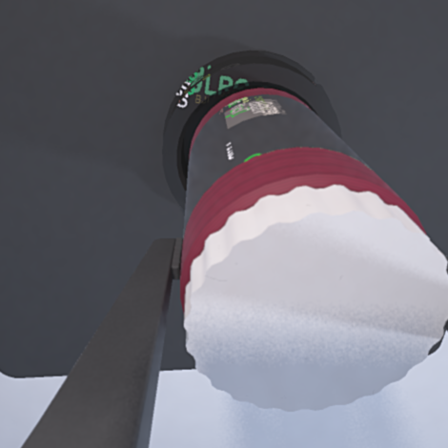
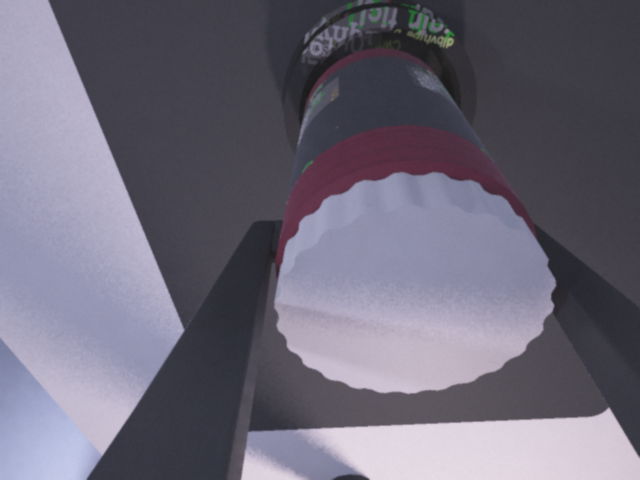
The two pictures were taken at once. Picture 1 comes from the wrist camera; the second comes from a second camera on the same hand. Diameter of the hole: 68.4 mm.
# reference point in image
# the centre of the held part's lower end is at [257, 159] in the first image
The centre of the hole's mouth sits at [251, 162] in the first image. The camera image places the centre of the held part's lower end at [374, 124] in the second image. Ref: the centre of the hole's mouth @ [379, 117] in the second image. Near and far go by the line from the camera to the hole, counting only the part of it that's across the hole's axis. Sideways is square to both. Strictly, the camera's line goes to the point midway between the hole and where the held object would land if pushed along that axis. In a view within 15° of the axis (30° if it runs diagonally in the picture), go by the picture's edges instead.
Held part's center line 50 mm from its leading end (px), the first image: [273, 206]
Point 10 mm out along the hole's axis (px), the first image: [253, 170]
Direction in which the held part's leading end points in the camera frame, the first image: [-0.04, -0.55, 0.83]
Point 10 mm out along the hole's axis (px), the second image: [381, 124]
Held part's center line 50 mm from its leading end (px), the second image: [384, 179]
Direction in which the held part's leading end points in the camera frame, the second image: [0.04, -0.61, 0.79]
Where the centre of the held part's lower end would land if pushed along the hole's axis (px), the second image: [373, 122]
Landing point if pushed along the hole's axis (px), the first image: [256, 157]

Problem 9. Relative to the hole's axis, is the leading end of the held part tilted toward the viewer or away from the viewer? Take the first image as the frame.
Away

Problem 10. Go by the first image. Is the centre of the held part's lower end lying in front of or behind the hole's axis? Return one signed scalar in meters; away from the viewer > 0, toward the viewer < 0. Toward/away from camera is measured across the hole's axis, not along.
-0.0017

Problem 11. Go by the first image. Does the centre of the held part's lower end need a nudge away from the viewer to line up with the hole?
Yes

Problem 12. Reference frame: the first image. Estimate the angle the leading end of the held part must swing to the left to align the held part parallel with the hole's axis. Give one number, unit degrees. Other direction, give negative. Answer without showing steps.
-3

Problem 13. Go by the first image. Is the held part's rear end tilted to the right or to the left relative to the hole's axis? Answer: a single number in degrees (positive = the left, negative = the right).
-3

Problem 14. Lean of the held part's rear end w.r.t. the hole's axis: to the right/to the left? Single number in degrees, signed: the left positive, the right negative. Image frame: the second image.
3

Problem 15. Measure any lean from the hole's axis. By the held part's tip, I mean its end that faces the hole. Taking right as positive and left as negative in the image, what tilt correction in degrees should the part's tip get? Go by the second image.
-3°

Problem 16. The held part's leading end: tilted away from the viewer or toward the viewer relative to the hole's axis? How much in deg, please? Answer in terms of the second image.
Toward, 1 degree
